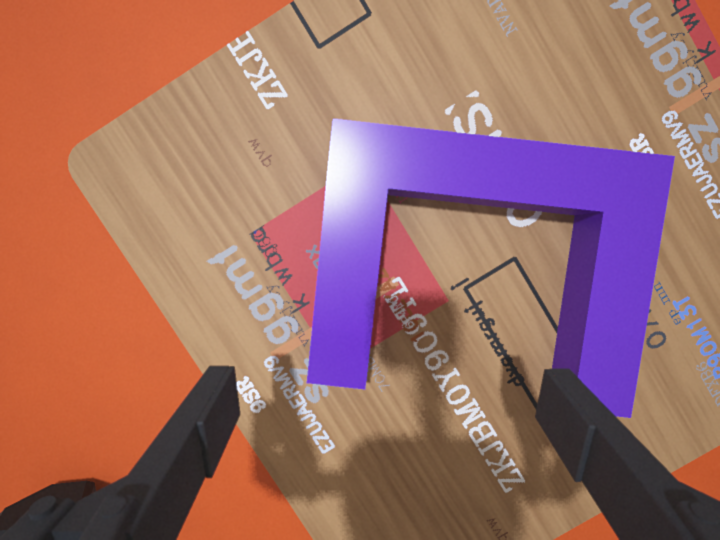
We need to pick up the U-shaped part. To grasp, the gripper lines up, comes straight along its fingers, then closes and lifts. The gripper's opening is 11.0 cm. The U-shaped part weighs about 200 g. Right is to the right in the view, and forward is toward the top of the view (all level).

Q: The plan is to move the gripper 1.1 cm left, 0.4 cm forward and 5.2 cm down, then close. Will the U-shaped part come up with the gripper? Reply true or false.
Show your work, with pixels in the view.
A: Open fingertips: (250, 341) and (468, 343)
Their height above the table: 1.1 cm
Way in: clear.
The fingers overlap it by 1.5 cm from their tips.
Width at the pads: 2.8 cm
Once gripped, the pads press on it head-on.
Weight: about 200 g
Center of mass: (481, 243)
The pads can hold that.
Answer: true

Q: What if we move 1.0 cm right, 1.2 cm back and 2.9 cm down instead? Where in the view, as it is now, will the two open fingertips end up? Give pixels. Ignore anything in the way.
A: (282, 391) and (528, 393)

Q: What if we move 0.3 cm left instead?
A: (230, 390) and (531, 393)
